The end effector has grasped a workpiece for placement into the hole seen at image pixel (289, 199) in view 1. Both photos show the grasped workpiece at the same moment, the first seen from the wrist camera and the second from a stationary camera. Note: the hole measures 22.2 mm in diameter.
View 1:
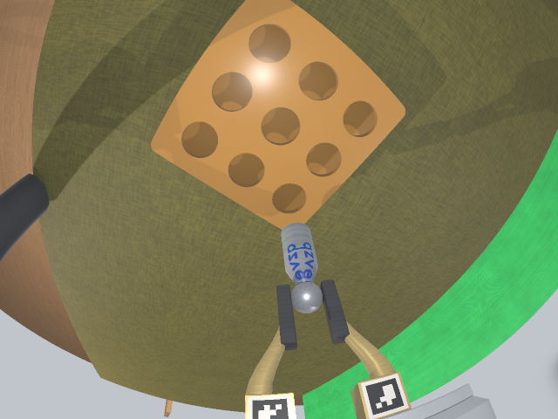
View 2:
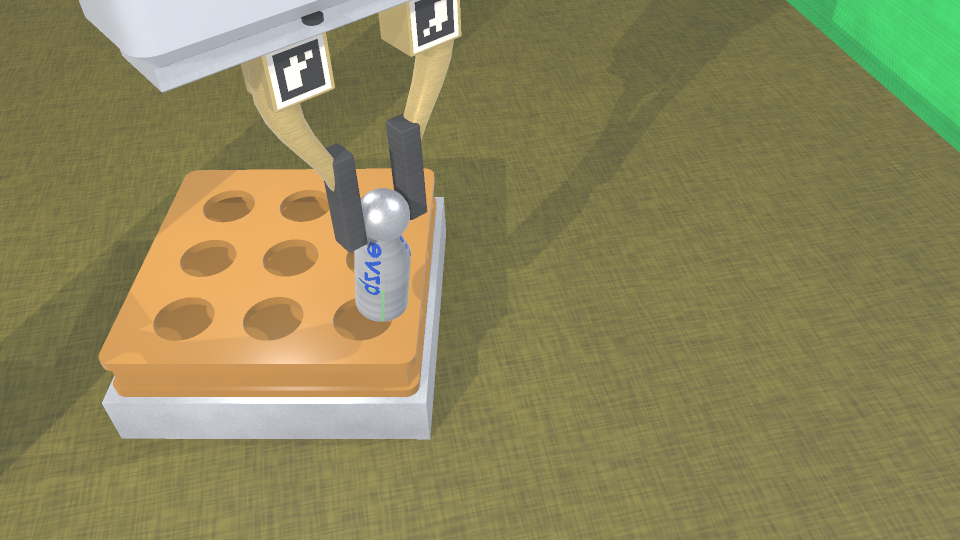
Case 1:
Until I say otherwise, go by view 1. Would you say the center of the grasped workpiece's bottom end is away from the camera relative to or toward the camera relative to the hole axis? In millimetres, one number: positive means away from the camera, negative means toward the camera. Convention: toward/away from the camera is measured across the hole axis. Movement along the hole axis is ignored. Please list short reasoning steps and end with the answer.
View 1: leading end at [295, 232], hole at [289, 199]
View 2: leading end at [381, 301], hole at [363, 318]
Let g be the gap along the axis, d the offset away from view 1's camera, and s the offset to the right in view 1
s ≈ -0.4 mm
In view 1 it looks 20.5 mm out along the axis: 0.5 g + 0.87 d = 20.5
In view 2 it looks 4.5 mm out along the axis: 0.7 g - 0.59 d + 0.41 s = 4.5
Solving: g = 17.9 mm, d = 13.3 mm
So: 13.3
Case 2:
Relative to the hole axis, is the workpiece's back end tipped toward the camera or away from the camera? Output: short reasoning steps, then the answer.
Leading end at [295, 232]
50 mm back along its center line: [308, 308]
If it were straight, that would be at [308, 298]
The difference has a component of 11.4 px away from the camera
At about 1.19 px/mm, that's 11.4 / 1.19 = 9.6 mm
Its back end leans asin(9.6 / 50) = 11° that way, so its leading end points toward the camera
So: Away
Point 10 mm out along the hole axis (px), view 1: [291, 207]
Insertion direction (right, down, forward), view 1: [-0.07, -0.53, 0.85]
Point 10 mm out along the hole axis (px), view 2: [359, 298]
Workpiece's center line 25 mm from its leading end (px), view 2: [382, 255]
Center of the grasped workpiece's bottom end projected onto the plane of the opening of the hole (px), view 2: [387, 336]
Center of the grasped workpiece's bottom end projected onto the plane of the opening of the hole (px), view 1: [292, 216]
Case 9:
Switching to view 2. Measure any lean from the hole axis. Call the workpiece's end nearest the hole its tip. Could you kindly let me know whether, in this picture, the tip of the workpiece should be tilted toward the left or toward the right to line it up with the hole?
The tip should be tilted toward the right.
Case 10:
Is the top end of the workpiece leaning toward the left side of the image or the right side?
Right side
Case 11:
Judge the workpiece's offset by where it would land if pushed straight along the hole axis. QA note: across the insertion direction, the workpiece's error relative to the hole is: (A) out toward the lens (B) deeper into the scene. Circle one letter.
A
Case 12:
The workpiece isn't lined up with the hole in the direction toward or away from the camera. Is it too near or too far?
Too near
